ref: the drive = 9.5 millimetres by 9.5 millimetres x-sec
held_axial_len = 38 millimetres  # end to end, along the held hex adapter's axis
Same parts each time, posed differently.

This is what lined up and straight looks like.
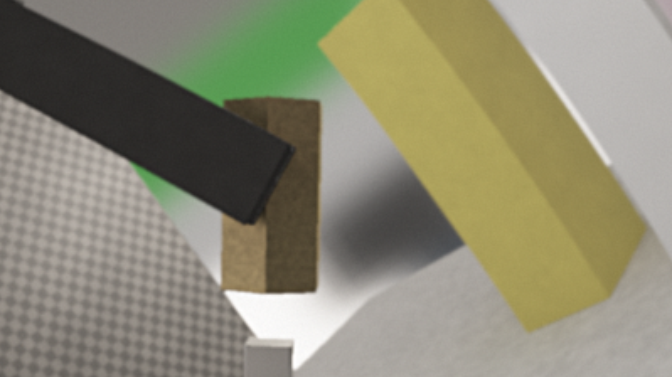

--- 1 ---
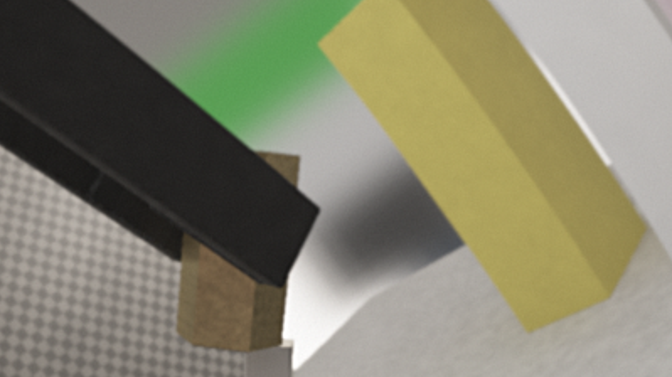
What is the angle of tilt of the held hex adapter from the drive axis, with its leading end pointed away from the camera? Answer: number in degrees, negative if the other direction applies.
2
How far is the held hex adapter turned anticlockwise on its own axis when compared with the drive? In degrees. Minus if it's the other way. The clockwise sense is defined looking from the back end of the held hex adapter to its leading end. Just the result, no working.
30
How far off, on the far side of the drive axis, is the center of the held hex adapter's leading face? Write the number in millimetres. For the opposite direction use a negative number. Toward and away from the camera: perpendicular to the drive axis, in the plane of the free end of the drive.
-4
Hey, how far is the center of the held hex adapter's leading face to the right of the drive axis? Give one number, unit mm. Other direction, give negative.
-8
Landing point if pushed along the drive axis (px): (228, 344)

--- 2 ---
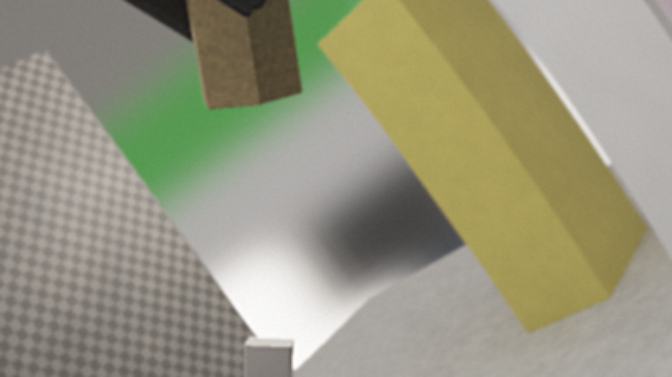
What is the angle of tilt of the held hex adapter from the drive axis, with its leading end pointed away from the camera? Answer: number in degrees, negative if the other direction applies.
16
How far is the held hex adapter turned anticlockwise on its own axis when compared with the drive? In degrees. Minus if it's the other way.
15
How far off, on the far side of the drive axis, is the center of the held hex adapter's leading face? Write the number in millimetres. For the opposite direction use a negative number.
1
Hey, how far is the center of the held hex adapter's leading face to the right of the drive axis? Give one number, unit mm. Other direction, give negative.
-5
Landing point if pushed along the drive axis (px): (248, 340)

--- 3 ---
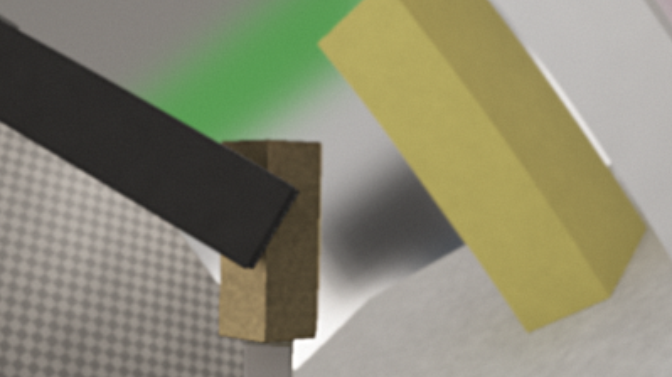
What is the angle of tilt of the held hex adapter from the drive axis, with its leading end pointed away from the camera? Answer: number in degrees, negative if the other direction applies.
0
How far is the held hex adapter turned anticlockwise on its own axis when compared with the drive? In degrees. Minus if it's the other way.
1
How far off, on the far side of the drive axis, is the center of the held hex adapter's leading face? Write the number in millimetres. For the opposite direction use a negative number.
-4
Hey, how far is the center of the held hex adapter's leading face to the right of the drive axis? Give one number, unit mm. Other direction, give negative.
0
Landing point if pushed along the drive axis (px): (269, 345)

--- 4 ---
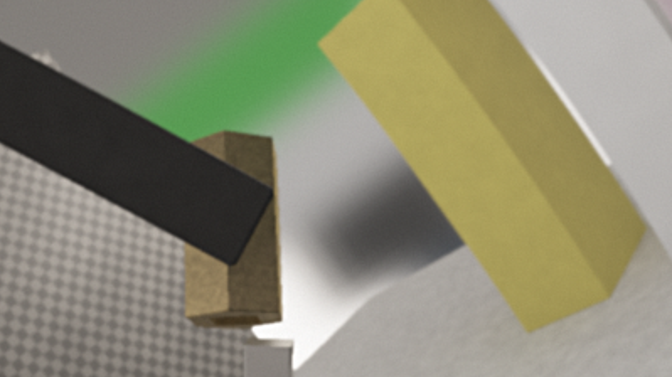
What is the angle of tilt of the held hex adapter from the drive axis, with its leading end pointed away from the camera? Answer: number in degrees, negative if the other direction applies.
-20
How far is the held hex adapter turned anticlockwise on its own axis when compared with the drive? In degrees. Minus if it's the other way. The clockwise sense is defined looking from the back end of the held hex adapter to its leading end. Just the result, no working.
1
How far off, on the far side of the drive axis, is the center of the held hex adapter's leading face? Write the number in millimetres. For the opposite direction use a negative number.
1
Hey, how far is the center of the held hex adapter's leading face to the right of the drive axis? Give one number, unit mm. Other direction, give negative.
-7
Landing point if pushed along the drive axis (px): (235, 340)

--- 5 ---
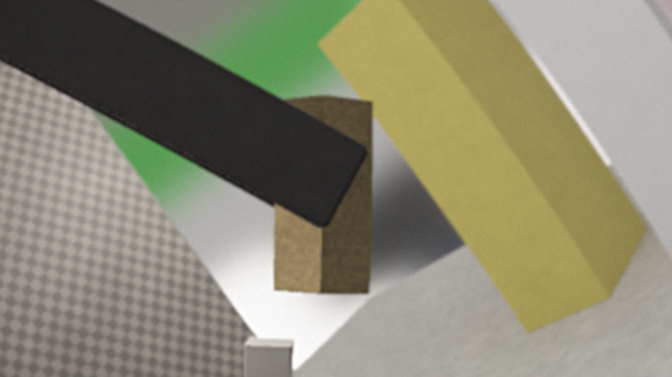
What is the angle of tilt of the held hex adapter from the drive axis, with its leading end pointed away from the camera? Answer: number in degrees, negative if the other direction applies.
-5
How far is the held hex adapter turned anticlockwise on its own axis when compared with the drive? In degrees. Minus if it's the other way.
1
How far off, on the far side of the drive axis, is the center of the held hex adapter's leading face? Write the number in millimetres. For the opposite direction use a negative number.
-2
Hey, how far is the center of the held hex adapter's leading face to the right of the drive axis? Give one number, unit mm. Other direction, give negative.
10
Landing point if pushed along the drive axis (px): (320, 344)

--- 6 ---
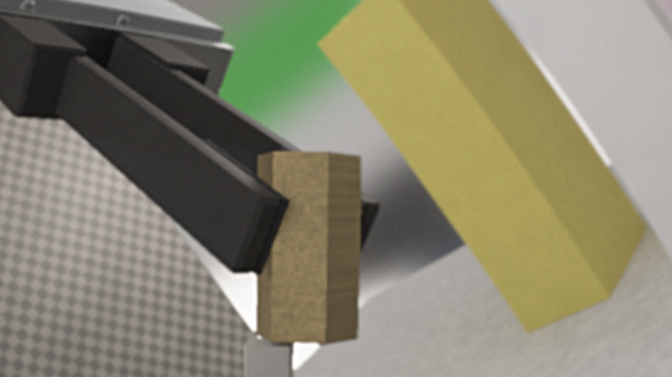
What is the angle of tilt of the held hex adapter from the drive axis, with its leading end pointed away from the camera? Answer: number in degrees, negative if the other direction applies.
-2
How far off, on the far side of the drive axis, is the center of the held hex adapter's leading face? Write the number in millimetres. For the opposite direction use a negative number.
3
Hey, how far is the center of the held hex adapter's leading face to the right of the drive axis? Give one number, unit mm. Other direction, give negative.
7
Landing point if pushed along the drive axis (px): (305, 339)

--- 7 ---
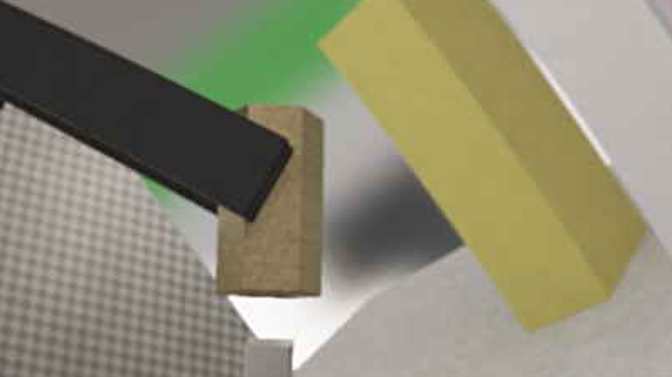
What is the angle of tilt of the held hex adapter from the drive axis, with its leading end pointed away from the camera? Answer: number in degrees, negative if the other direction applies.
-12
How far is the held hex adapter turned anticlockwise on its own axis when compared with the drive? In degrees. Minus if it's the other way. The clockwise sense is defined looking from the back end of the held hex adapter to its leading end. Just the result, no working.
-21
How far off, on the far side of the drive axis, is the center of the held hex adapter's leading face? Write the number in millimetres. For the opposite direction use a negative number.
1
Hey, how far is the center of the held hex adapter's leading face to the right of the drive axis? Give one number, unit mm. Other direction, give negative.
-1
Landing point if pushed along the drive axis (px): (267, 340)
